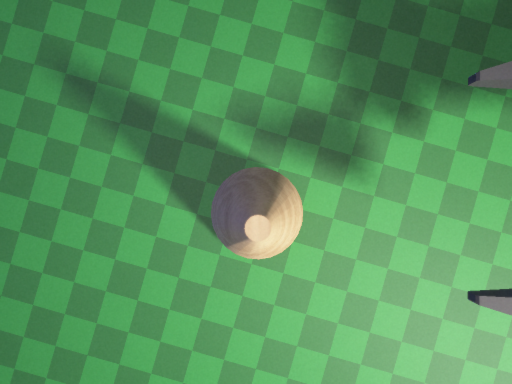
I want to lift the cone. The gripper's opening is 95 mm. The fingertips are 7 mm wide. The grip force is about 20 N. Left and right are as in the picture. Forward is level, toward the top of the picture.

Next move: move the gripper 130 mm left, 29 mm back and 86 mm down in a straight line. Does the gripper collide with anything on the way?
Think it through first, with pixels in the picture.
Path of the gripper's tip: (471, 188) to (211, 231)
Height above the table: 103 mm to 17 mm
After 146 mm, the body of the gripper hits the table at (334, 250).
Answer: Yes.
